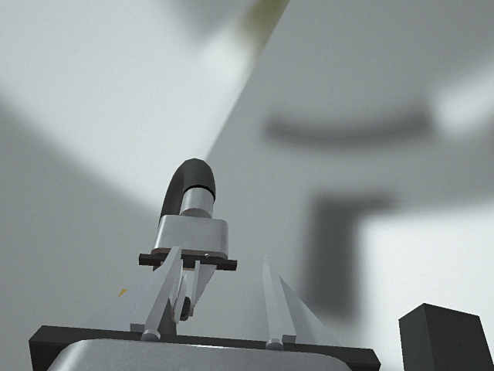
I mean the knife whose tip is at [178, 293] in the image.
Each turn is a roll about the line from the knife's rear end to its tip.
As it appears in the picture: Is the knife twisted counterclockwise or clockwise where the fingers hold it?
Clockwise
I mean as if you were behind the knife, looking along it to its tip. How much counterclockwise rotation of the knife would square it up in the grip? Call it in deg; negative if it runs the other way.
-7
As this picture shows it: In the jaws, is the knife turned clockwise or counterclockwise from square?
Clockwise
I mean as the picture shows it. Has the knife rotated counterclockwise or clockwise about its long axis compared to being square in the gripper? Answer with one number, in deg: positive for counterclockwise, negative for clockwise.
-7
